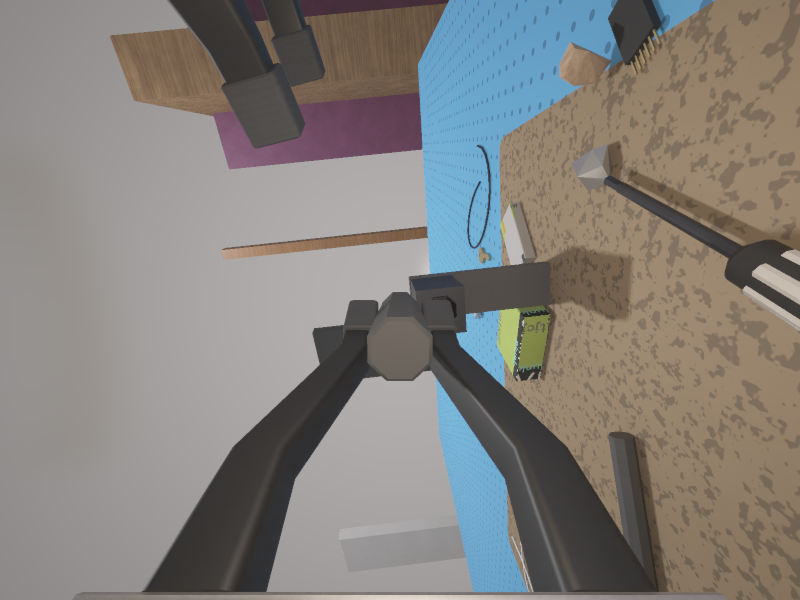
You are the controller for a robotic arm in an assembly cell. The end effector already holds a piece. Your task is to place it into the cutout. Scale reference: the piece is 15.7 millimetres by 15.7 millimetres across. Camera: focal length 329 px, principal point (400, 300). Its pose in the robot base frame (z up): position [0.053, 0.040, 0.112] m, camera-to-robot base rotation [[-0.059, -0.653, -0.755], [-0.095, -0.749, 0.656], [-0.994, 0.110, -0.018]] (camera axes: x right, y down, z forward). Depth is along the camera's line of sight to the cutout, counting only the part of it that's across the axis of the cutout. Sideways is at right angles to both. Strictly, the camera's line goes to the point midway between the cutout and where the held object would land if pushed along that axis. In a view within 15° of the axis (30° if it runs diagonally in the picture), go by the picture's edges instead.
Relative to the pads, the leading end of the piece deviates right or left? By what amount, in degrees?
0°
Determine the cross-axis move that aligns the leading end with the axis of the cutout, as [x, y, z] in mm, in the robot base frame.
[-13.5, -9.4, -25.2]
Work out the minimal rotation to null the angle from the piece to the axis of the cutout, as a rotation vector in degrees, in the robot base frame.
[1, 1, -8]
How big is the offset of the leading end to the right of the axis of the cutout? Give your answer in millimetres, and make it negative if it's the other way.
-19.3
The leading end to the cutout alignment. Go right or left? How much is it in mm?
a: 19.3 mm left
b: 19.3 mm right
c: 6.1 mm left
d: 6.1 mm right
b
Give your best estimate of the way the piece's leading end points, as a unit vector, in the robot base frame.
[-0.68, 0.73, -0.03]
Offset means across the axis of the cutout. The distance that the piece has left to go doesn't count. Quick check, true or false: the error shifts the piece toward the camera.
True
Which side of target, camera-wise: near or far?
Near.
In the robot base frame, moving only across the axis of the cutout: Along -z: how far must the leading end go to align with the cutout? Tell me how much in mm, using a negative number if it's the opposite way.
25.2
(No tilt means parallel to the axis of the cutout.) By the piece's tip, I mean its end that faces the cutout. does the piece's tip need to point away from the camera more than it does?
no
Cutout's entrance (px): (441, 312)
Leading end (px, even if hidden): (400, 308)
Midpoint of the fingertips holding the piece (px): (400, 316)
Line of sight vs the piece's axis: 8°
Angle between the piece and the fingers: 26°
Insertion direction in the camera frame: [-0.04, -0.24, 0.97]
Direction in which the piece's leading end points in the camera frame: [0.00, -0.11, 0.99]
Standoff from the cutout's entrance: 41.8 mm
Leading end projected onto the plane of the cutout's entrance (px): (396, 289)
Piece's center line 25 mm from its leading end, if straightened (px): (402, 325)
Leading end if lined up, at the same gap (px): (456, 336)
